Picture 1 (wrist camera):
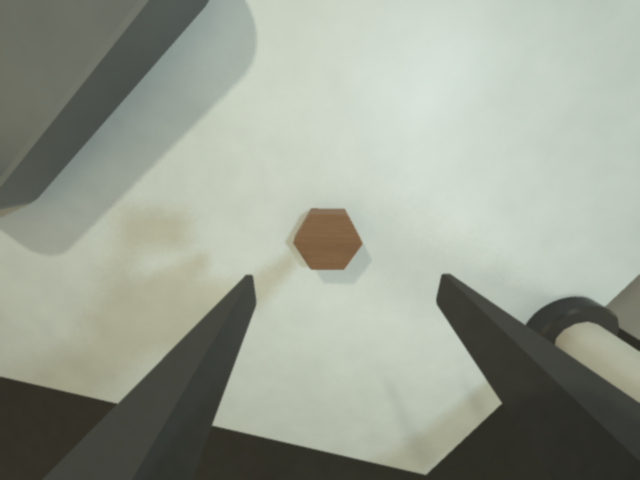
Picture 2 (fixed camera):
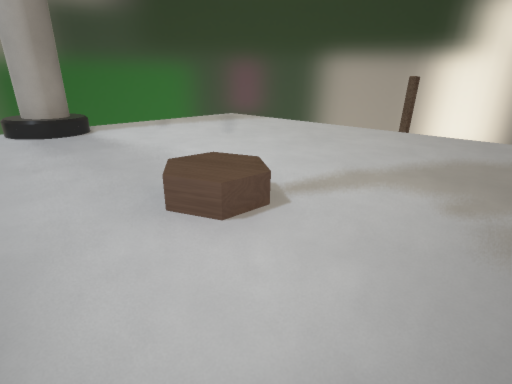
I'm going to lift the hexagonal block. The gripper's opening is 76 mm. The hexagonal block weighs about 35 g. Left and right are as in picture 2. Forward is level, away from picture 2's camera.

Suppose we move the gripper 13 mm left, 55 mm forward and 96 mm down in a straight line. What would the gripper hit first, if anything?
Nothing
